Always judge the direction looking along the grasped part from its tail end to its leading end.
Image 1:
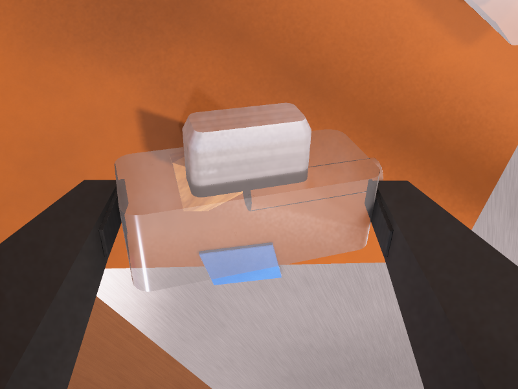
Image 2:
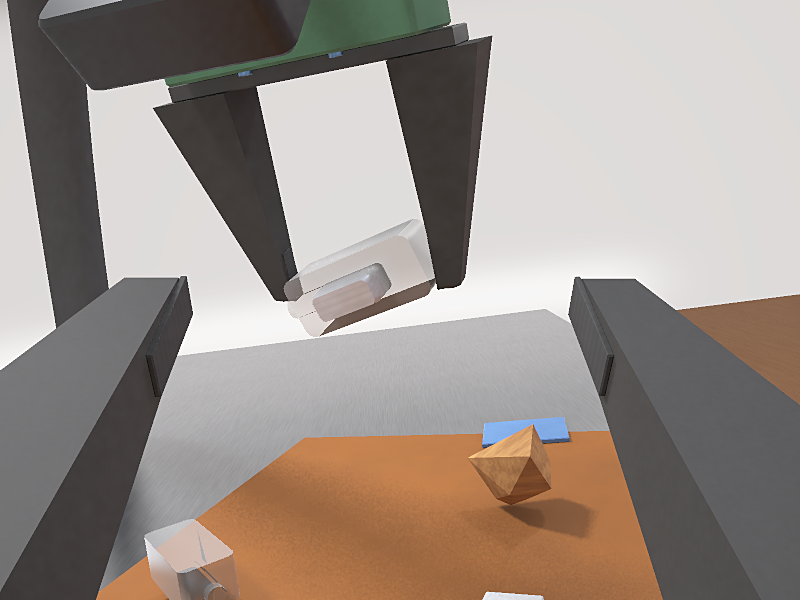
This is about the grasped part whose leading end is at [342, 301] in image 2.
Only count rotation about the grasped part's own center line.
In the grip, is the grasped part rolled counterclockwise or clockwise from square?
clockwise

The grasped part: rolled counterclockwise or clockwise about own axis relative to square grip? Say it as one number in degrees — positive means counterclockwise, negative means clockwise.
-16
